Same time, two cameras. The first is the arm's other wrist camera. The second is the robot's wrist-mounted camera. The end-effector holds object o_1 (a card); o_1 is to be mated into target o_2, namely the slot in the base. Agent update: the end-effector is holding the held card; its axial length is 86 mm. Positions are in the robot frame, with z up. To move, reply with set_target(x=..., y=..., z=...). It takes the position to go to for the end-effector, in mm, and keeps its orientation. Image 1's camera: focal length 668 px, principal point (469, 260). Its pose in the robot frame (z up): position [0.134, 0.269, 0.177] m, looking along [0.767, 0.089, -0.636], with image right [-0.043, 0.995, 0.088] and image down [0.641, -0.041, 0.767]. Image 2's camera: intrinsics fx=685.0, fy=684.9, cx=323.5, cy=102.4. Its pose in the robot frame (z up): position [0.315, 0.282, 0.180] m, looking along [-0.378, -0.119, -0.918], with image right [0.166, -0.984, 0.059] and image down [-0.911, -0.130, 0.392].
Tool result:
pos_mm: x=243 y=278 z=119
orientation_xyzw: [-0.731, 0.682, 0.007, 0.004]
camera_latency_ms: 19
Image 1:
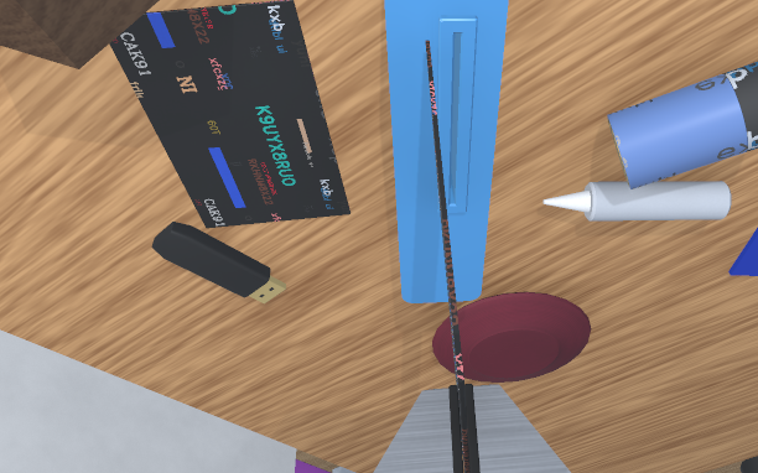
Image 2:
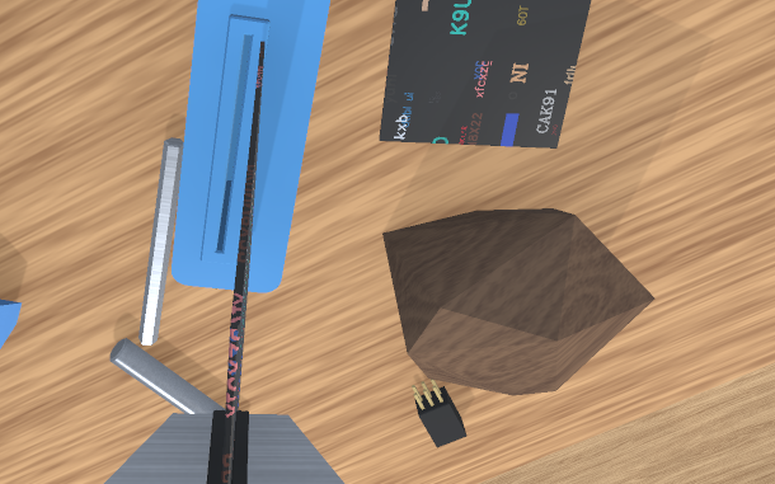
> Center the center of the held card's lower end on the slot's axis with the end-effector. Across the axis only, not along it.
set_target(x=243, y=283, z=119)
